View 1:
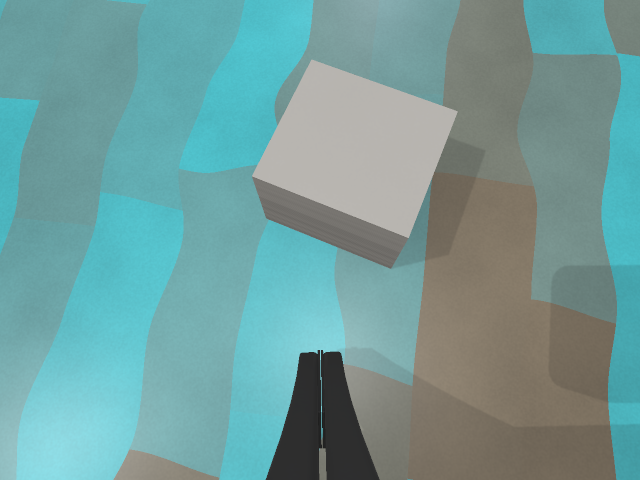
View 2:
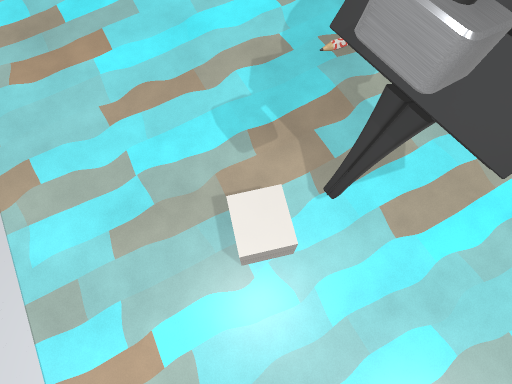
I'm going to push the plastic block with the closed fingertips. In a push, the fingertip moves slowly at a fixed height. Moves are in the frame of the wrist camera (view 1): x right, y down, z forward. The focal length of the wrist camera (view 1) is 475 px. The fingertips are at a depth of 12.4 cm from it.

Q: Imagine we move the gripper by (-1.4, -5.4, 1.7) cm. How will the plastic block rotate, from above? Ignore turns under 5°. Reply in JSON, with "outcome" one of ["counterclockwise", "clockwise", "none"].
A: {"outcome": "clockwise"}

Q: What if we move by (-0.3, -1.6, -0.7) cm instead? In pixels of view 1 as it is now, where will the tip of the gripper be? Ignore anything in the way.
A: (307, 307)
